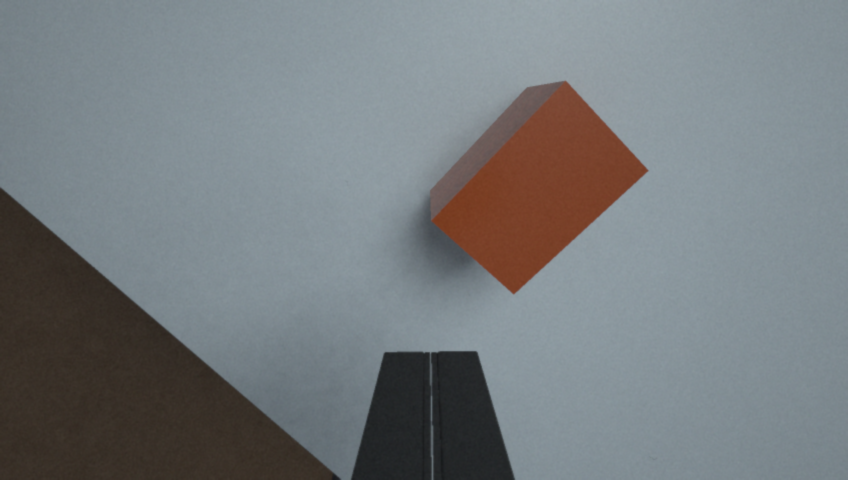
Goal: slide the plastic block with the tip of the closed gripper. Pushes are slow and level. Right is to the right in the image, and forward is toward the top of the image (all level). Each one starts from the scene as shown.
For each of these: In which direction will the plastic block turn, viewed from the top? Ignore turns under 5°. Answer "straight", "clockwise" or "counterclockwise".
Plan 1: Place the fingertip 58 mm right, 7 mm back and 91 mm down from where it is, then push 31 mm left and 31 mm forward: clockwise
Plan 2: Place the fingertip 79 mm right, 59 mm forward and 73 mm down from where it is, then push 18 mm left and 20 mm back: clockwise
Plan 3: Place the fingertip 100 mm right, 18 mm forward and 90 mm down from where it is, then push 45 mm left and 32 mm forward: counterclockwise
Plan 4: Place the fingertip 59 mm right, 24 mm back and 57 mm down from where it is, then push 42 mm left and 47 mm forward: clockwise
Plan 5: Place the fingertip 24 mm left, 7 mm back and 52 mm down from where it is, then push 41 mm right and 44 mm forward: clockwise
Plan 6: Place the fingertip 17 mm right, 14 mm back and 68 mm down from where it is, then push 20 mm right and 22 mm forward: counterclockwise
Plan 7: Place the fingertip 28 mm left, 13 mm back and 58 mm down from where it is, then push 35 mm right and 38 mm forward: clockwise
